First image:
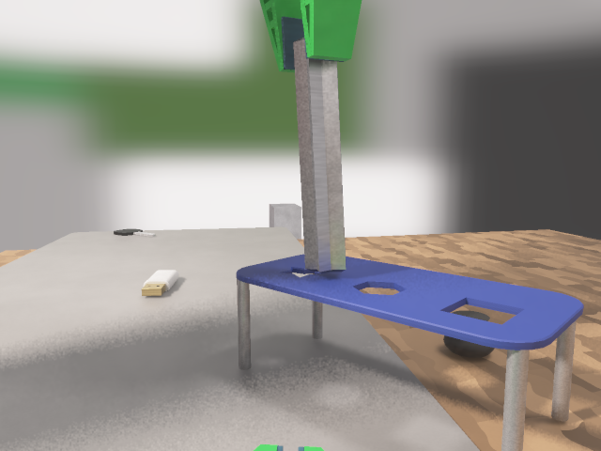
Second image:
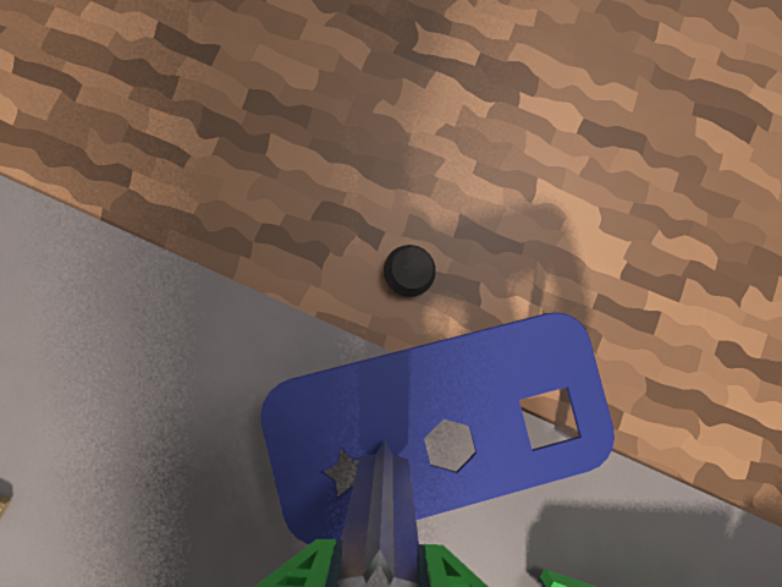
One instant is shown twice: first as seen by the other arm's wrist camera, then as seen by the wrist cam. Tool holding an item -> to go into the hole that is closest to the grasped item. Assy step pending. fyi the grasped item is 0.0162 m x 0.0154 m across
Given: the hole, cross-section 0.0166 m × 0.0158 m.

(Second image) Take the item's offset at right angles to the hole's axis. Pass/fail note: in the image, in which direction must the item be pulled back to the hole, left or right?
Left
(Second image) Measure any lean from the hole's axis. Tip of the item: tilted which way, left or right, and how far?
4° to the right
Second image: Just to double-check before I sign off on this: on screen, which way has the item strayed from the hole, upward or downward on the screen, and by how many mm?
Upward, 3.4 mm
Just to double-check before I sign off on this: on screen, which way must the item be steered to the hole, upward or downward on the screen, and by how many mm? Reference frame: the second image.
Downward, 3.4 mm
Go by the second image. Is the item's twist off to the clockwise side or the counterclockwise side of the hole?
clockwise
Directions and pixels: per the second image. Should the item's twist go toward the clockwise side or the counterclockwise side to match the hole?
counterclockwise
